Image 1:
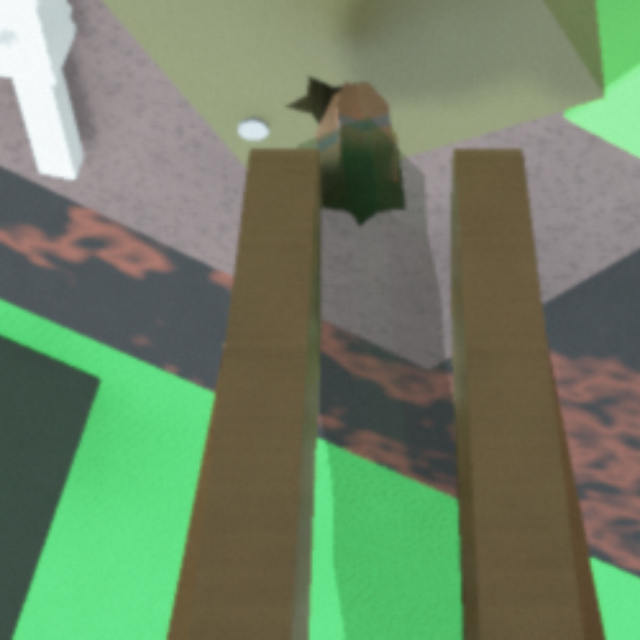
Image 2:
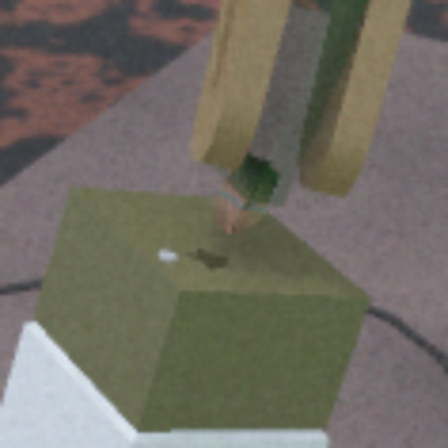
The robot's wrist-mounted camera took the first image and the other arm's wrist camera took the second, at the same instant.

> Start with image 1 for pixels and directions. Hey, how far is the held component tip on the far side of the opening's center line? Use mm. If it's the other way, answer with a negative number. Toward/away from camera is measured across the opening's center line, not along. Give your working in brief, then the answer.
Image 1: tip at x=354, y=91, opening at x=330, y=102
Image 2: tip at x=228, y=230, opening at x=211, y=260
Let g be the gap along the axis, d the offset away from image 1's camera, and s the offset to the right in image 1
s ≈ 1.6 mm
In image 1 it looks -0.7 mm out along the axis: 0.78 g + 0.62 d = -0.7
In image 2 it looks 3.7 mm out along the axis: 0.94 g - 0.34 d + 0.06 s = 3.7
Solving: g = 2.4 mm, d = -4.1 mm
Final answer: -4.1
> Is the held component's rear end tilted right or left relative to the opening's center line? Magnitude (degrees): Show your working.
Tip at x=354, y=91
30 mm back along its center line: x=404, y=538
If it were straight, that would be at x=347, y=534
The difference has a component of 57.4 px right
At about 18.59 px/mm, that's 57.4 / 18.59 = 3.1 mm
Its rear end leans asin(3.1 / 30) = 6° that way, so its tip points left
Final answer: 6° right
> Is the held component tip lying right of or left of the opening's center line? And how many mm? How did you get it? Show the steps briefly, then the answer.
Tip at x=354, y=91, opening at x=330, y=102
Gap along the axis ≈ 2.3 mm
Pushed straight in, it lands at x=354, y=63
Its miss has a component of 23.5 px right
Scale that way ≈ 15.09 px/mm
Offset = 23.5 / 15.09 = 1.6 mm
Final answer: 1.6 mm right
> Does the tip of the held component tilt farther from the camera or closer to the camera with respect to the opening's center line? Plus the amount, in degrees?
1° closer
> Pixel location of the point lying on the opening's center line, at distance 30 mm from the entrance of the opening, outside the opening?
x=318, y=530
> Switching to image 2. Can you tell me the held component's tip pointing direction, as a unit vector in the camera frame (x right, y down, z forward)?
[-0.38, 0.88, 0.29]
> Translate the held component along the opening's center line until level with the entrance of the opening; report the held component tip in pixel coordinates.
x=222, y=249
